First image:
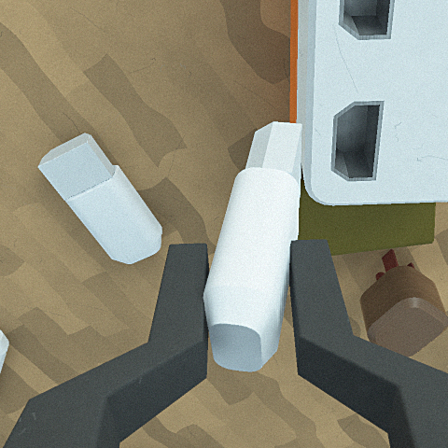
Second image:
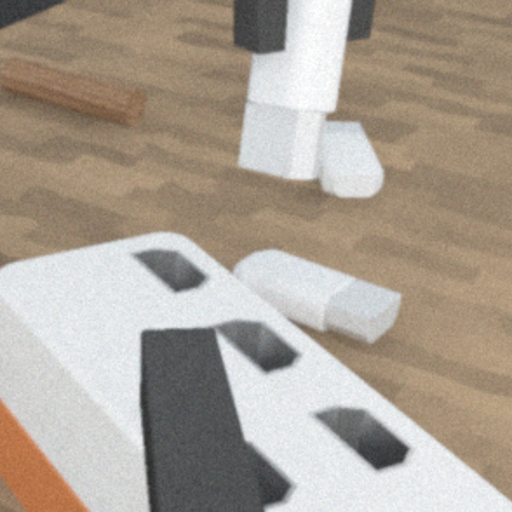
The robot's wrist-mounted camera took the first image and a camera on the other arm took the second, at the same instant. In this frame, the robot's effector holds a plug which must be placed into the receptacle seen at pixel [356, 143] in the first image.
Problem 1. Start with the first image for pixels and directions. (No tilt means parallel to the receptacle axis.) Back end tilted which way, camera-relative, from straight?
Away from the camera.
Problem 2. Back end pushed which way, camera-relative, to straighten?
Toward the camera.
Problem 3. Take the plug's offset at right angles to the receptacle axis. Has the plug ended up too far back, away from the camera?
No
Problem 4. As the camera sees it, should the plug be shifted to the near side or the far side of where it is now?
the far side
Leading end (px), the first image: (278,158)
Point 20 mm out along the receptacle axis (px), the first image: (366,177)
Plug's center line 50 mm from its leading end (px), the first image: (241,323)
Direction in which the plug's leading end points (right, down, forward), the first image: [0.17, -0.78, 0.60]
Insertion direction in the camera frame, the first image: [-0.03, -0.62, 0.78]
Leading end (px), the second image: (280,173)
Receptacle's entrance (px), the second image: (172,268)
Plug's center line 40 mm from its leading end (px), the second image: (303,13)
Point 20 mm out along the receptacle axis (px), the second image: (177,201)
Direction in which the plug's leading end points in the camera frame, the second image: [-0.10, 0.95, 0.29]
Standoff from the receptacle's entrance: 28.0 mm
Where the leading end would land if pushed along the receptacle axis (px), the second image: (269,268)
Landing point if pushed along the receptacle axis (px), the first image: (273,110)
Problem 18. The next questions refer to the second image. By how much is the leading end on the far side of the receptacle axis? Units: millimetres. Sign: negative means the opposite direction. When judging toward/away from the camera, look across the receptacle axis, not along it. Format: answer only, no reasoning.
4.6
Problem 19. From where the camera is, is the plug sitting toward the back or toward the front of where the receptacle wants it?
back
